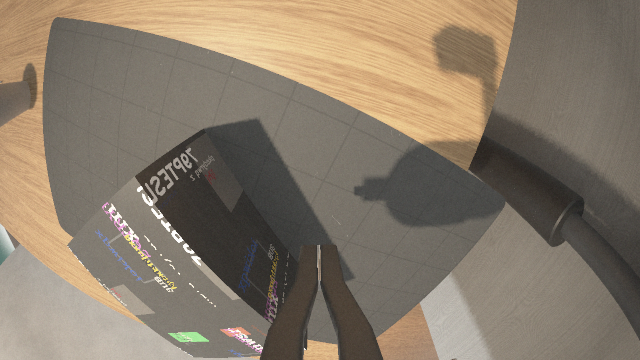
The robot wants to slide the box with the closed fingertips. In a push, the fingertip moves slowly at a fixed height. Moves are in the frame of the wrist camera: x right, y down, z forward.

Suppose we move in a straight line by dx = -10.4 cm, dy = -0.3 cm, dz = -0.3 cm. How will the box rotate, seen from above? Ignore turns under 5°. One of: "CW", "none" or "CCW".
CCW

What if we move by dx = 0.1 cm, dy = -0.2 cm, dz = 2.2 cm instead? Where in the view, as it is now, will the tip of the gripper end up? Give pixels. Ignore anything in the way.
(320, 238)

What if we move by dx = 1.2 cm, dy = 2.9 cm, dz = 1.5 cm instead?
(336, 283)

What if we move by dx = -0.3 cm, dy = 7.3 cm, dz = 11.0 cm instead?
(316, 283)

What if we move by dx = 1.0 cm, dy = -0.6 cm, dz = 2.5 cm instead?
(333, 232)
